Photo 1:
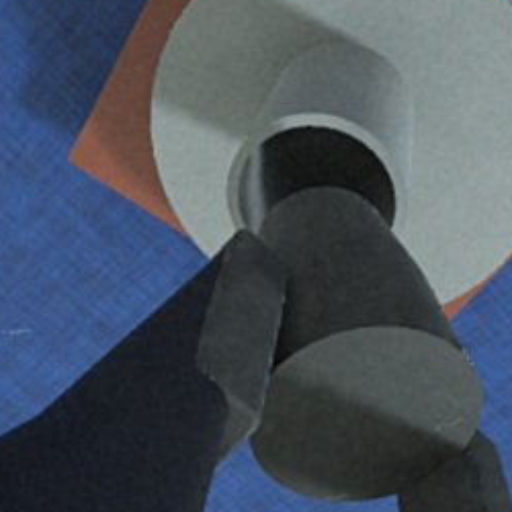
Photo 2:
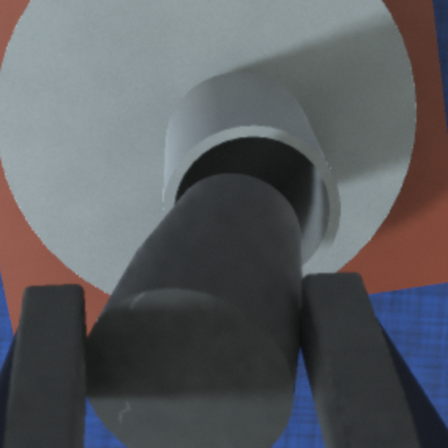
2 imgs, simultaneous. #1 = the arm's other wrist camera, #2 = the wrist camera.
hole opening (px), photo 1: (316, 203)
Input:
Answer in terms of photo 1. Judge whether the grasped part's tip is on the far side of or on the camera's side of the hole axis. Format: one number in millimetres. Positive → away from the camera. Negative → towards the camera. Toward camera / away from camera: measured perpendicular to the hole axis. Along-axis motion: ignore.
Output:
1.8
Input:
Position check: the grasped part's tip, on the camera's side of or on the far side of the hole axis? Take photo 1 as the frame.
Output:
far side
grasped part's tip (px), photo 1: (321, 247)
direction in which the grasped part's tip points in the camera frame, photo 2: [0.21, -0.35, 0.91]
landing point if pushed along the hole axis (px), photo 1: (329, 217)
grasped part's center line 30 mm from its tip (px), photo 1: (355, 376)
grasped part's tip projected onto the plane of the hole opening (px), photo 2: (232, 209)
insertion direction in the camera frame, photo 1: [0.10, -0.58, 0.81]
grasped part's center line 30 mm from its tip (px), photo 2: (198, 345)
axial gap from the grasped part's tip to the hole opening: 10.0 mm
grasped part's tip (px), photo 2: (235, 231)
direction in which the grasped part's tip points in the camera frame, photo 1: [-0.16, -0.61, 0.78]
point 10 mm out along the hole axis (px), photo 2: (256, 233)
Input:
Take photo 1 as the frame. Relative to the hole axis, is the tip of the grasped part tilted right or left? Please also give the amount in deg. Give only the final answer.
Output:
left, 15°
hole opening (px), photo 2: (251, 211)
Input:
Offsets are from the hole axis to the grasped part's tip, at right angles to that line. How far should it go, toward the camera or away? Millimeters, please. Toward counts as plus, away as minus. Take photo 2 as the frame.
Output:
-0.8 mm
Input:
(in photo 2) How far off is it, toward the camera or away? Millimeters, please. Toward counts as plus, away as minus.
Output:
+0.8 mm
